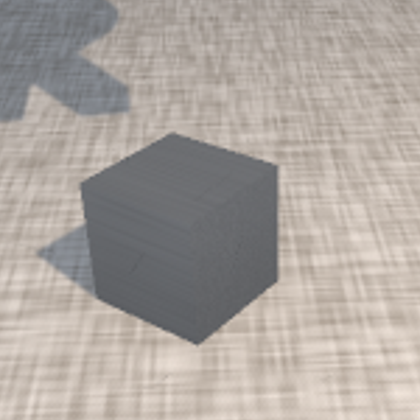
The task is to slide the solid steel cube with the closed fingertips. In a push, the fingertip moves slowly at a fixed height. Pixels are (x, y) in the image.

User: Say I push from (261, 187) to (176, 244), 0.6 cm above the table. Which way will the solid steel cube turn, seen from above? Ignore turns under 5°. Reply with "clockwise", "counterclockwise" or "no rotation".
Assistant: counterclockwise
